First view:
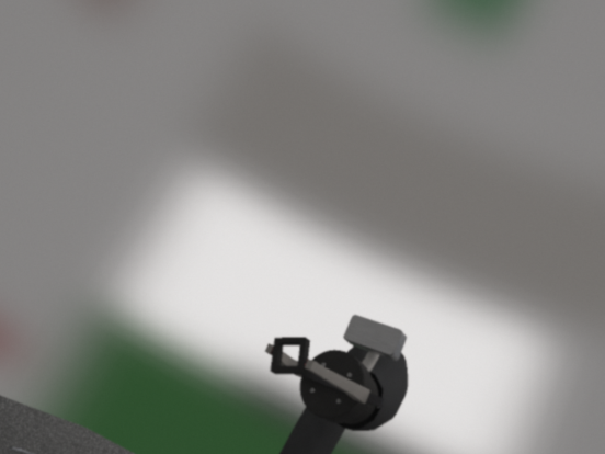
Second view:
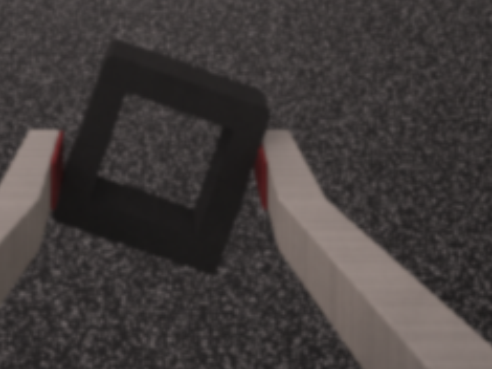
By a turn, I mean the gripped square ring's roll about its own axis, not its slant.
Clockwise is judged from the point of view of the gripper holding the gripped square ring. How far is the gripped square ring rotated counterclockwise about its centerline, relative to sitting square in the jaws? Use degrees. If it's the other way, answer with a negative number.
-19

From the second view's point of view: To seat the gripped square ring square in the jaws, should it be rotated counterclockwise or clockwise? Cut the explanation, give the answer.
Counterclockwise

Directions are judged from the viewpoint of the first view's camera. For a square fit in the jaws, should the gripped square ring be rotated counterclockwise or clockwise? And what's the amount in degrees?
Clockwise, 19°

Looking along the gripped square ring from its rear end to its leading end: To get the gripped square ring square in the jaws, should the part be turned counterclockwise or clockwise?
Counterclockwise

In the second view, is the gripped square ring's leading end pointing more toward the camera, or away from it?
Away
